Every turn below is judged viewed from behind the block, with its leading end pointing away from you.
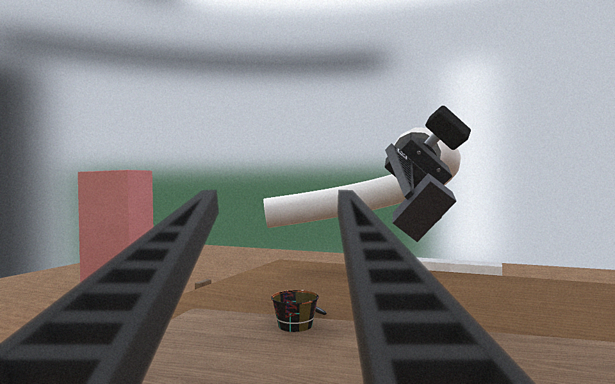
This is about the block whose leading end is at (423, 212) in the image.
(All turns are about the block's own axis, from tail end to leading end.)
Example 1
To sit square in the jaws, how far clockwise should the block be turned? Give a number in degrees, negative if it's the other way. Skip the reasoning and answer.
-4
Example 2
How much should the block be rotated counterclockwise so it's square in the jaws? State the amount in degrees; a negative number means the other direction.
+4
